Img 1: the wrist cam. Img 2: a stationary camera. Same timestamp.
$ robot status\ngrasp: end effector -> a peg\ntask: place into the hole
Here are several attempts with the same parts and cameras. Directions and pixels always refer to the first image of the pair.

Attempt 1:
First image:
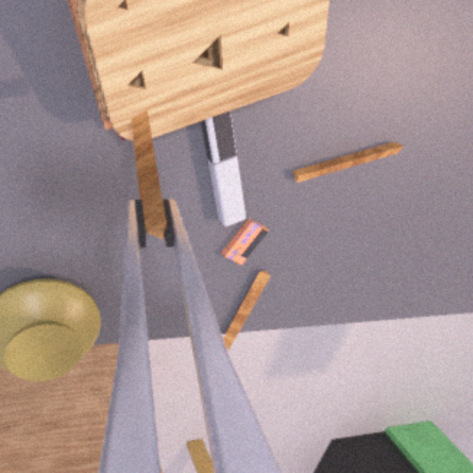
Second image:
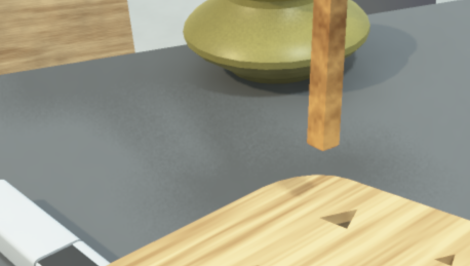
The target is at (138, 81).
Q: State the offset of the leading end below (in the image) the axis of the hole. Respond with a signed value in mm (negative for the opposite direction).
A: 10.9

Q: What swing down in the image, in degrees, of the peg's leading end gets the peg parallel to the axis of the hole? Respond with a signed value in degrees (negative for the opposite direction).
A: 4

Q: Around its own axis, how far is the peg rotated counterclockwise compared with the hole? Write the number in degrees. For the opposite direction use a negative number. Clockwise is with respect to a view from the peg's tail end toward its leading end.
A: -13

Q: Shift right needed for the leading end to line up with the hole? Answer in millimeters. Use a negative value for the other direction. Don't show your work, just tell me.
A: 2.9
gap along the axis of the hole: 15.4 mm

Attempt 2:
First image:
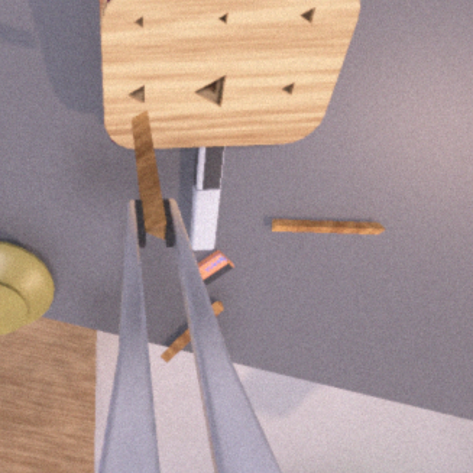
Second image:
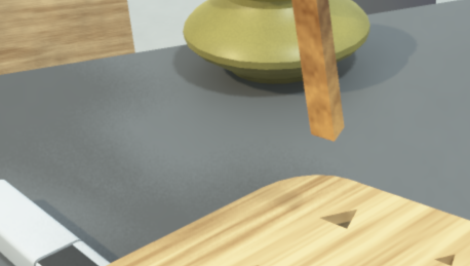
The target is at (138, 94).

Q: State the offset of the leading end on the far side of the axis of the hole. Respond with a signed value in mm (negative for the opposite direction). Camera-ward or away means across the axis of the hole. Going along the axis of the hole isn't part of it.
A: 0.0

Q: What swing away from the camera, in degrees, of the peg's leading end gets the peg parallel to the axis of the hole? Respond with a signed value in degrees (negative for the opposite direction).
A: 0

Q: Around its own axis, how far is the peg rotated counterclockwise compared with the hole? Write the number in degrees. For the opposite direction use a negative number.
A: 0

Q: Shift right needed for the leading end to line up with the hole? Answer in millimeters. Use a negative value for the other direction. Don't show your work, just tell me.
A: 0.0
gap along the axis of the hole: 23.0 mm

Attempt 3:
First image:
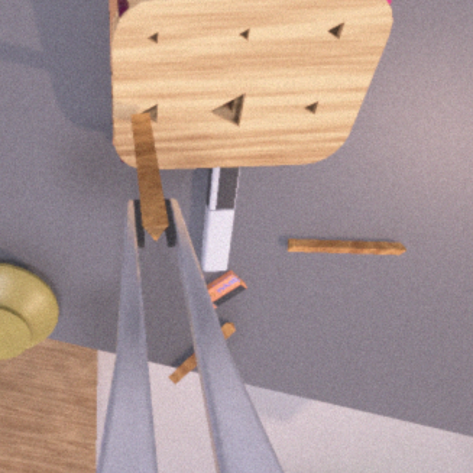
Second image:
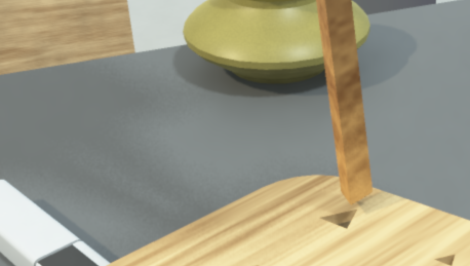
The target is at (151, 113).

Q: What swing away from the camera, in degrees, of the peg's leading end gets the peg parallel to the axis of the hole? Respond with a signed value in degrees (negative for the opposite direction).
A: 0

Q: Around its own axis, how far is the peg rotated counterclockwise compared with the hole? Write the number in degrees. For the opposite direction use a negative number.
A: -27

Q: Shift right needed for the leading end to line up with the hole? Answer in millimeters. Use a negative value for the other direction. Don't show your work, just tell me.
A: 5.3
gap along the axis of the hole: 3.7 mm

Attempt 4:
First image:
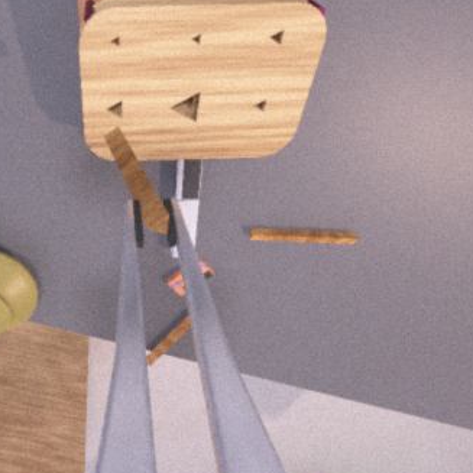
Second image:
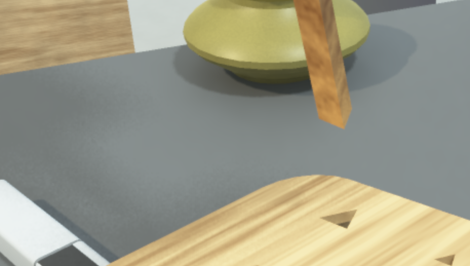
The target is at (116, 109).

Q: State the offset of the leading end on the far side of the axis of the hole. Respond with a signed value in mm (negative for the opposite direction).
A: -1.4

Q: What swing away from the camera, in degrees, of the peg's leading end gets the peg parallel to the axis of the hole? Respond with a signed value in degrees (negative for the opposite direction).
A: -7

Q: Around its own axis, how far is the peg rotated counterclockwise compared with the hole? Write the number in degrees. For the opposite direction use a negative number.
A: 1

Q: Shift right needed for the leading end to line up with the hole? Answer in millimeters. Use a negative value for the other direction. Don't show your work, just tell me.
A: 2.1
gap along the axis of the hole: 26.5 mm

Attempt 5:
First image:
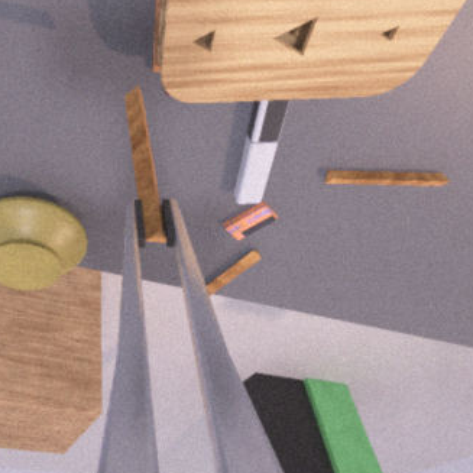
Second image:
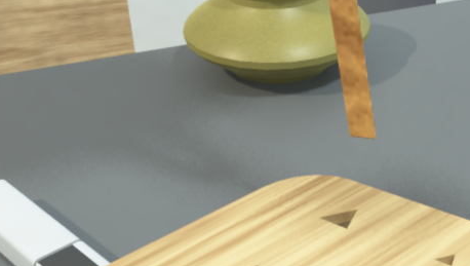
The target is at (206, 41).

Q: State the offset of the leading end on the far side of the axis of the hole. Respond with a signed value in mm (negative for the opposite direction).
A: 11.2

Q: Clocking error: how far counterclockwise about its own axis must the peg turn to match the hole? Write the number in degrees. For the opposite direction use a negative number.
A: -16

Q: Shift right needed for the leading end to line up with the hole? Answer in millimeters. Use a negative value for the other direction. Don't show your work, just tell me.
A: 32.8
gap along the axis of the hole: 8.1 mm

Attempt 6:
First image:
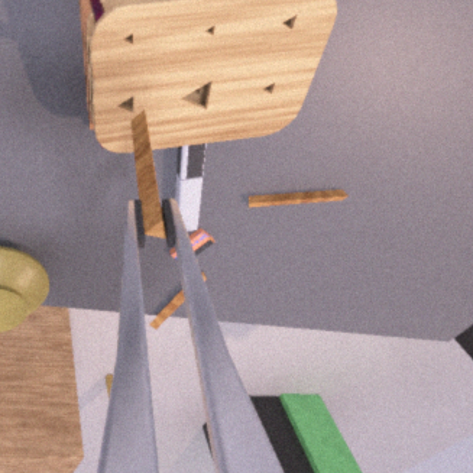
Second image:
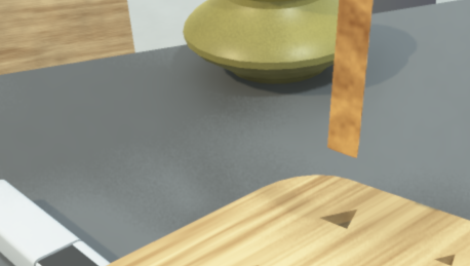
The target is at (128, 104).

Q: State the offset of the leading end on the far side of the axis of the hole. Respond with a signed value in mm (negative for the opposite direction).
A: -6.9

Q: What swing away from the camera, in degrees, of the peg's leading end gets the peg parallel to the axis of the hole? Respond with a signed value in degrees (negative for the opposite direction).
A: -10

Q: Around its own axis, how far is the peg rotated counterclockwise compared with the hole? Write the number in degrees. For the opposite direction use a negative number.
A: 11

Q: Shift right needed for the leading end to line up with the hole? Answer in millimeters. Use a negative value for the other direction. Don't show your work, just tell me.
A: -3.9
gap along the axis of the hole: 21.4 mm
